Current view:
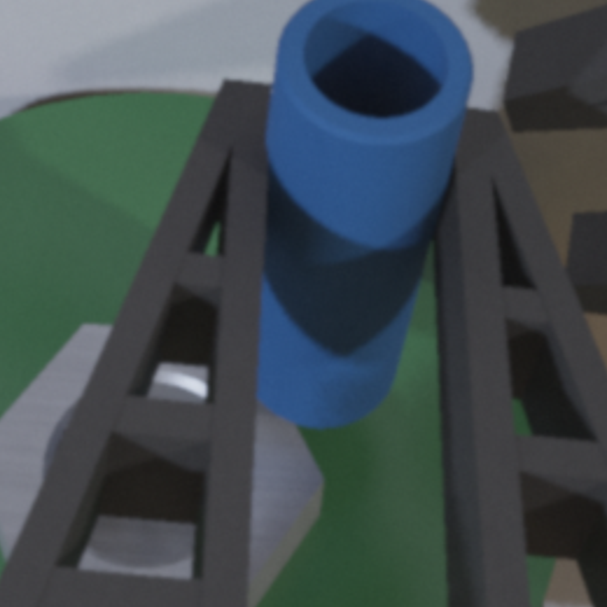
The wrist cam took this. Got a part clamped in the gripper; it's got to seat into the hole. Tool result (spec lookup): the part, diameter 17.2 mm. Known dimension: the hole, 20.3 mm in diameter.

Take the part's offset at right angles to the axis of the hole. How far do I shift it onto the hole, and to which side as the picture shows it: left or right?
17.6 mm to the left

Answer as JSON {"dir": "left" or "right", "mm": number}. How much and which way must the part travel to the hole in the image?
{"dir": "left", "mm": 17.6}

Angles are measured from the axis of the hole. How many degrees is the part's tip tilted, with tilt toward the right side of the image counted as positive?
-2°

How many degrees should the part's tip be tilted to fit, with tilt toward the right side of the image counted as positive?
2°

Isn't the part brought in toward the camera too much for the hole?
No

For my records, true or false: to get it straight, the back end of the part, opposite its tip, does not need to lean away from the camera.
False

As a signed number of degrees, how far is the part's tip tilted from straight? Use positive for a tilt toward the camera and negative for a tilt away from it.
-3°
